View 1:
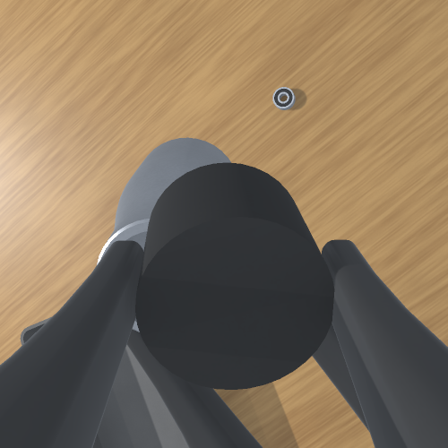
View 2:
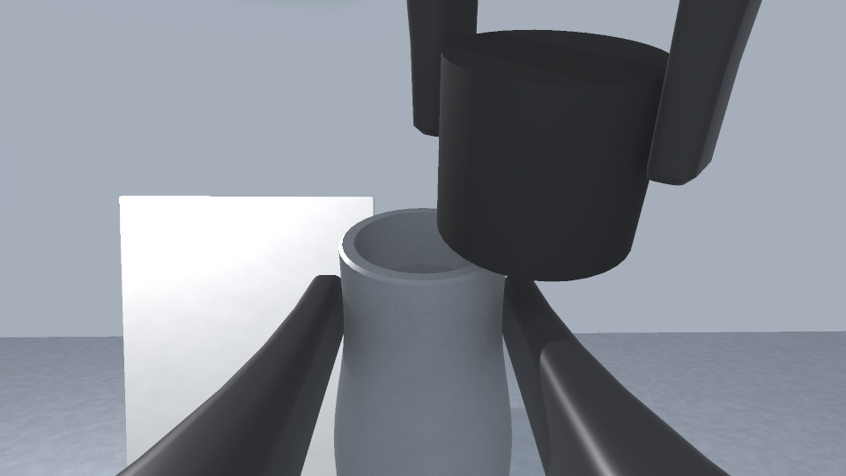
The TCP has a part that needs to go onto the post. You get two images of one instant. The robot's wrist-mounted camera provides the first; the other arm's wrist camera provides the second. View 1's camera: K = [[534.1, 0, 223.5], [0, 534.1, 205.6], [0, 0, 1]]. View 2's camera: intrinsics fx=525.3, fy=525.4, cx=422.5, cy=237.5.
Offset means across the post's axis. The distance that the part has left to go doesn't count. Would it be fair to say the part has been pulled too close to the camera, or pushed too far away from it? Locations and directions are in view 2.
pushed
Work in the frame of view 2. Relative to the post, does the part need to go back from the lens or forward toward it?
Forward toward the lens, 2 mm.
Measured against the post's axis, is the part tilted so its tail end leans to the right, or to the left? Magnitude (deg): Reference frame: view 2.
1° right
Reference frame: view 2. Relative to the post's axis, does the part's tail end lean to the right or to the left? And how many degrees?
1° right
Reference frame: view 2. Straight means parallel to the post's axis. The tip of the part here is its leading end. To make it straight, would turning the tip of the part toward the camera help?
Yes
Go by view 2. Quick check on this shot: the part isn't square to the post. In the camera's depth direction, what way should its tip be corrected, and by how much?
Toward the camera, 6°
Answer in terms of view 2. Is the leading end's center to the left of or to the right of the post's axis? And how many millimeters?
20 mm right
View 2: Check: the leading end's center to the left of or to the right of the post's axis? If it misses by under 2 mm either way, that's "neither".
Right
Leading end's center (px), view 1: (225, 235)
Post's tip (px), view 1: (160, 280)
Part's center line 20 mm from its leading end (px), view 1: (231, 279)
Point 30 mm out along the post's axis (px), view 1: (139, 348)
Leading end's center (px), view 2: (532, 224)
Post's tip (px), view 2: (423, 239)
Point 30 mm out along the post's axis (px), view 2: (423, 72)
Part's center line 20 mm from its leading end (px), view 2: (546, 119)
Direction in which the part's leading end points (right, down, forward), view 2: [-0.01, 0.84, 0.54]
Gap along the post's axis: 3 mm
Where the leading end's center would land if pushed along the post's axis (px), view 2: (530, 239)
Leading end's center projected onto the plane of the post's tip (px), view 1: (225, 231)
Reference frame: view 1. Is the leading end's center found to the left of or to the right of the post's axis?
Right
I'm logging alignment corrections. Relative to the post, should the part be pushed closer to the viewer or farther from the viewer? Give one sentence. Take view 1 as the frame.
It should be pushed farther from the viewer.
